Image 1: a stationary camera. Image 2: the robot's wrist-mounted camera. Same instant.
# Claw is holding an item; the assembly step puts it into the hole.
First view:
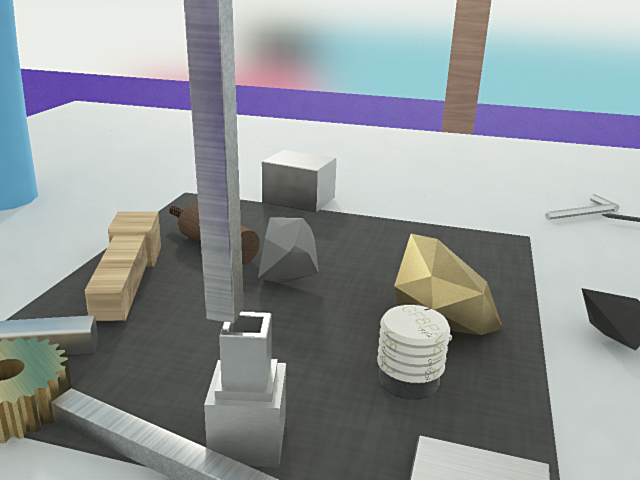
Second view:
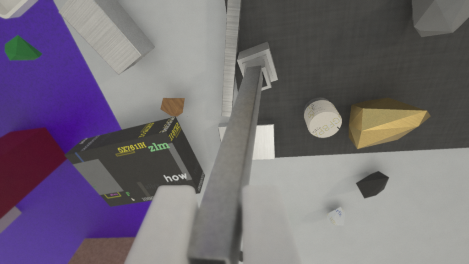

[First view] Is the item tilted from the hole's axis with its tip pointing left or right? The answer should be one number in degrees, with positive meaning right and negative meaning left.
1
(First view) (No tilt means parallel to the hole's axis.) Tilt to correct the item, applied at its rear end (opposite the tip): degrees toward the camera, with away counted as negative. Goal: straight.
-4°
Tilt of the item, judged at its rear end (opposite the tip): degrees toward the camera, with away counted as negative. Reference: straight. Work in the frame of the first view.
4°
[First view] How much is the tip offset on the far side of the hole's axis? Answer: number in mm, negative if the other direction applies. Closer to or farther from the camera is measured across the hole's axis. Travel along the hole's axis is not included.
1.4
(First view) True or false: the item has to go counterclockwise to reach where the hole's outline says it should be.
True.
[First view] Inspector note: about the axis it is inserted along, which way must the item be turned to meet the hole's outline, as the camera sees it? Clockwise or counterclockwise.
counterclockwise
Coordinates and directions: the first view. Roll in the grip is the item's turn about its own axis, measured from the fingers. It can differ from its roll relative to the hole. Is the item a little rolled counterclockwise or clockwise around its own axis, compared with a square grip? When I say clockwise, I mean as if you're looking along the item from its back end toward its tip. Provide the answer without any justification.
Counterclockwise
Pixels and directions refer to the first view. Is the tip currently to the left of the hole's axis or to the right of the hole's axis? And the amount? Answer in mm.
Left, 6.8 mm
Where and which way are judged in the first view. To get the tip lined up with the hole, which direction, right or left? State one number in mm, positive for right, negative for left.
6.8
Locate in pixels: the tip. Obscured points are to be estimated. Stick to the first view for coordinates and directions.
(225, 312)
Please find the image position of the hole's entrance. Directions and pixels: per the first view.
(246, 323)
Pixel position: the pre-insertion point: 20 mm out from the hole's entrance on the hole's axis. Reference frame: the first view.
(245, 271)
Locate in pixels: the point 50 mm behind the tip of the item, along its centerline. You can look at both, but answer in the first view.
(217, 173)
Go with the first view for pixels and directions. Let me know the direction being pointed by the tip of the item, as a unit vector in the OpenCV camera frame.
[-0.03, 0.88, 0.47]
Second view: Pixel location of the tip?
(254, 73)
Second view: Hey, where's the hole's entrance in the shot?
(257, 81)
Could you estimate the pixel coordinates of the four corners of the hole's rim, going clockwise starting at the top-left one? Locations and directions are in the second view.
(248, 76), (262, 71), (267, 85), (252, 90)
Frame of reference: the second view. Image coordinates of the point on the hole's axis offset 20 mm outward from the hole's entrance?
(257, 92)
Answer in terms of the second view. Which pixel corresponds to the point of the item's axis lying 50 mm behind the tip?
(246, 109)
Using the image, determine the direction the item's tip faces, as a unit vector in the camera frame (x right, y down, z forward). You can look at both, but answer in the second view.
[0.15, -0.56, 0.82]
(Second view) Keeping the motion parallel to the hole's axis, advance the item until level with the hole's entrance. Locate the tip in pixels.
(254, 71)
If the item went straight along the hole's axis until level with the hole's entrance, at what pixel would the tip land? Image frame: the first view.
(225, 322)
